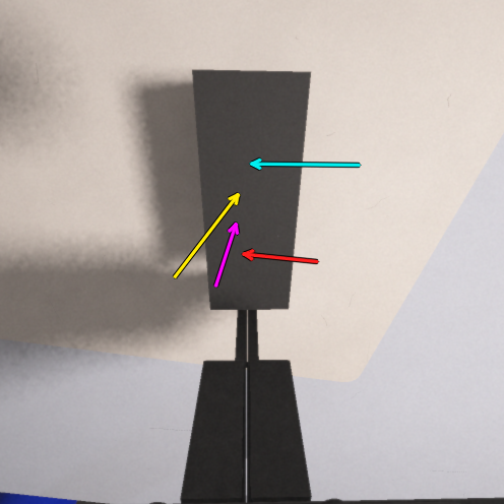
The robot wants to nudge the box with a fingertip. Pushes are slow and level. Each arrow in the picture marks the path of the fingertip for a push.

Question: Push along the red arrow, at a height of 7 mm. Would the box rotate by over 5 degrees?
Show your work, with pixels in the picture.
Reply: The push goes from (316, 261) to (244, 254).
In the picture, it goes mostly left.
The center of mass is at (250, 192). Projected to the push's height, it's at (249, 180).
The push's line passes below the center of mass.
Pushing left, below the center of mass, turns it clockwise.
Answer: Yes.
